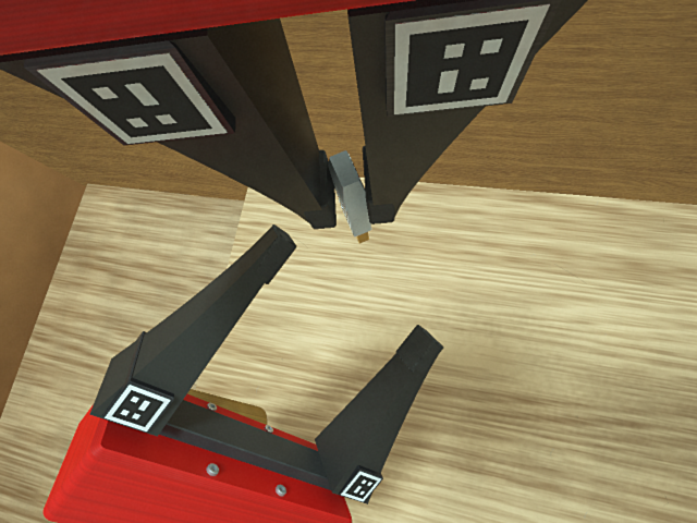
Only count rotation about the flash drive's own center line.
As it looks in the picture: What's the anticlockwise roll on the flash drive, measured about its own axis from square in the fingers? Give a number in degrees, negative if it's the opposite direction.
19
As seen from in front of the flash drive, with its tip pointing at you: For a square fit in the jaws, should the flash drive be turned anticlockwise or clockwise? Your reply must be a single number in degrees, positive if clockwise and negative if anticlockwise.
-19
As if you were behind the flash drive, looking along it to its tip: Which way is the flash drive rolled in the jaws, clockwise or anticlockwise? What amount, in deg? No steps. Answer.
19° anticlockwise
